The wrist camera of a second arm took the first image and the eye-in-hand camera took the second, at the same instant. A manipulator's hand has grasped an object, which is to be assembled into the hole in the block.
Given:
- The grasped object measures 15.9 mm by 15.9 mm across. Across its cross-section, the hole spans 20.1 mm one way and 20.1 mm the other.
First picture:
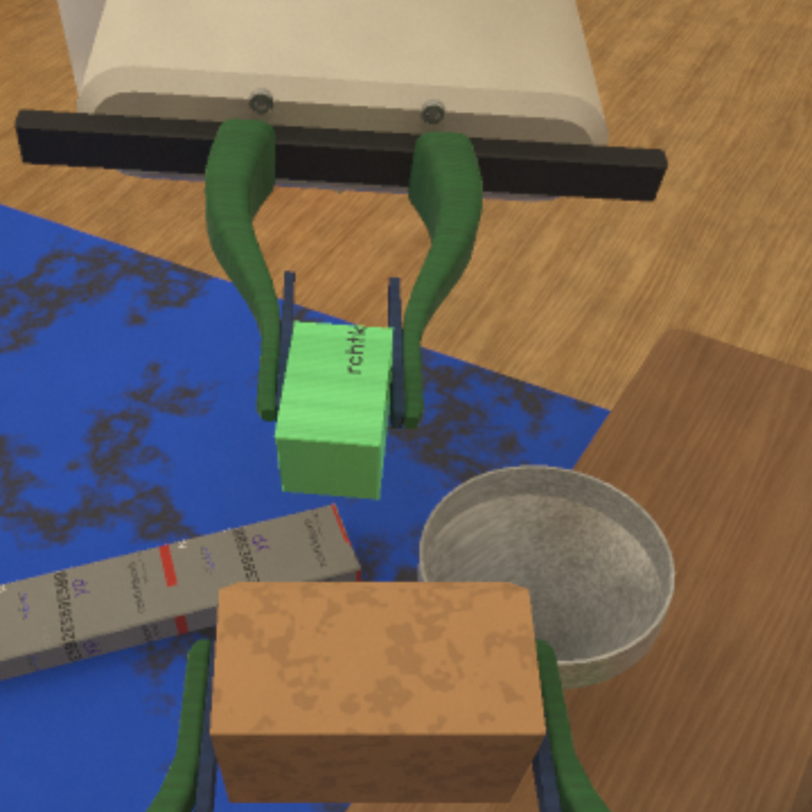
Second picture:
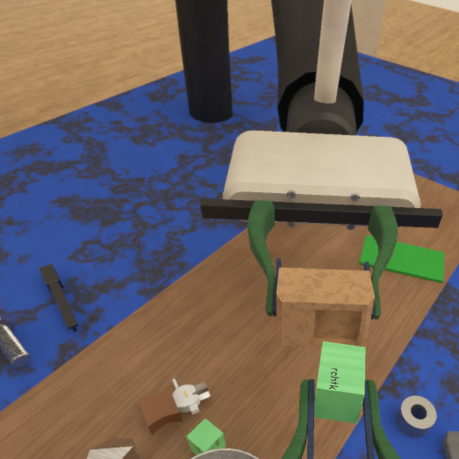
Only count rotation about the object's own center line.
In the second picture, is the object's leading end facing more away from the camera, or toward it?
Away
